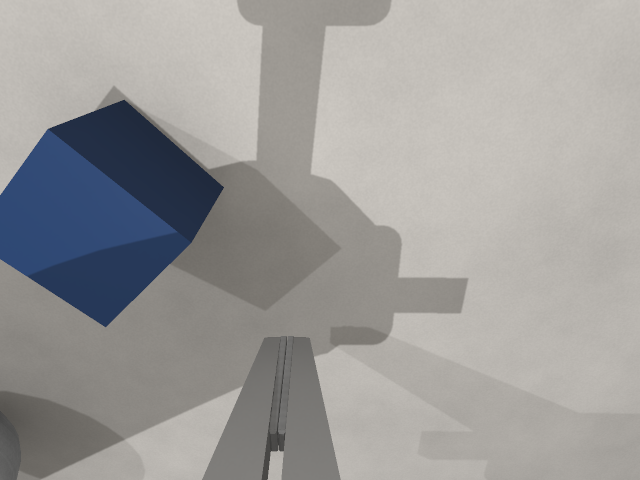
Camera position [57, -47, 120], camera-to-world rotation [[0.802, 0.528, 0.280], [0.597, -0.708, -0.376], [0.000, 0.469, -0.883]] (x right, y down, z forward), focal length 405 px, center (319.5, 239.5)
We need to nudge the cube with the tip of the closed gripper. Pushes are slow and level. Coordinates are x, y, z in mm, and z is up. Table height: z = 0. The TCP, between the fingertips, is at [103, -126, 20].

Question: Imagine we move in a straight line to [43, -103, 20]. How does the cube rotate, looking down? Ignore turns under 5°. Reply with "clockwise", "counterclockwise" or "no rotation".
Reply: counterclockwise
